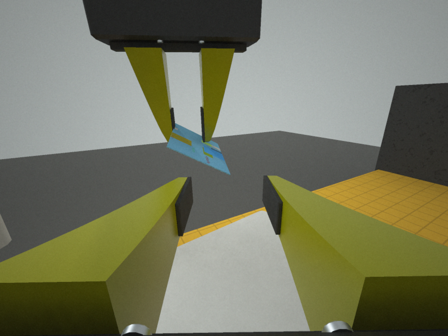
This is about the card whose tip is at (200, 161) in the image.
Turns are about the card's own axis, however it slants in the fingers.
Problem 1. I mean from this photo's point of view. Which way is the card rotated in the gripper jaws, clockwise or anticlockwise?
Clockwise
